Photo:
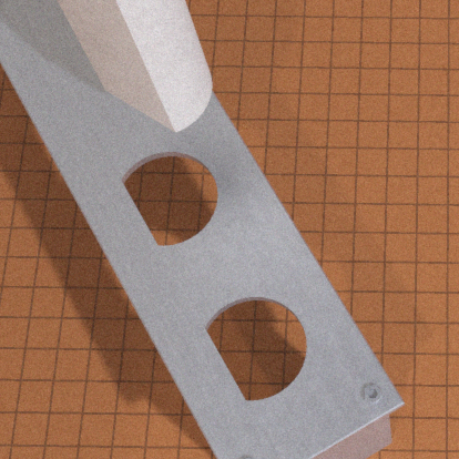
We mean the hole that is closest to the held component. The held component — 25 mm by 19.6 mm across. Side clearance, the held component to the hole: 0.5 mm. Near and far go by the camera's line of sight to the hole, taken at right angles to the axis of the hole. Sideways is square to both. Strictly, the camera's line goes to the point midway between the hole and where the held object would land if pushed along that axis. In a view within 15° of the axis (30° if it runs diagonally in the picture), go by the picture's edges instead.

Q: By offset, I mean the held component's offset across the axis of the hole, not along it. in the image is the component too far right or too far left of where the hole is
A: too far right
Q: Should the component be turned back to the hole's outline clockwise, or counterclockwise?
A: clockwise
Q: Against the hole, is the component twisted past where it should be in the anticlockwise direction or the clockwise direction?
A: anticlockwise
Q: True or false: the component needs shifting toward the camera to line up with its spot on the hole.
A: True
